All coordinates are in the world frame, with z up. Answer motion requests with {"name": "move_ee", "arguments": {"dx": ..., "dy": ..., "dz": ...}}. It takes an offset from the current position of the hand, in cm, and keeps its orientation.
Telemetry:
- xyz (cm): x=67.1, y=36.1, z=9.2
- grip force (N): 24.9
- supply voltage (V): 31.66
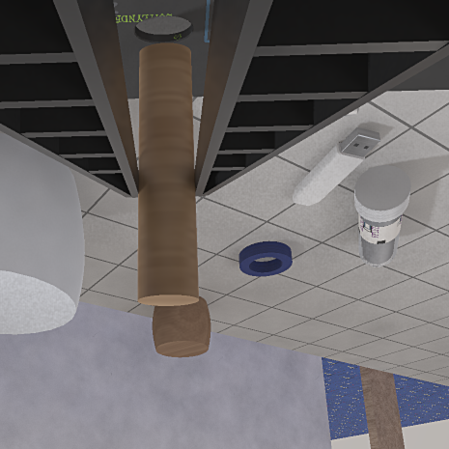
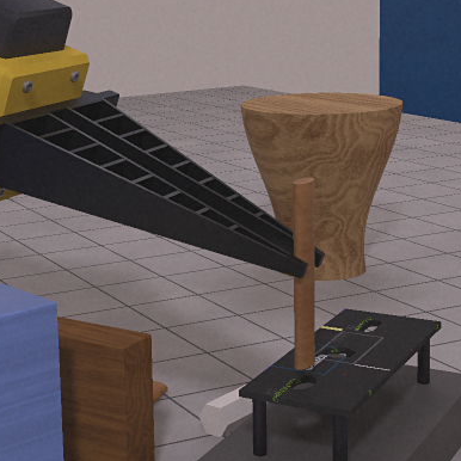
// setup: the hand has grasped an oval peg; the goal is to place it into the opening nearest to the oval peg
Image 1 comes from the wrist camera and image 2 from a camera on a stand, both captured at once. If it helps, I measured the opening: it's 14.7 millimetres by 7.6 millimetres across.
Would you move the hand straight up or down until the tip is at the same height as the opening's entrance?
{"name": "move_ee", "arguments": {"dx": 0.0, "dy": 0.0, "dz": -0.7}}
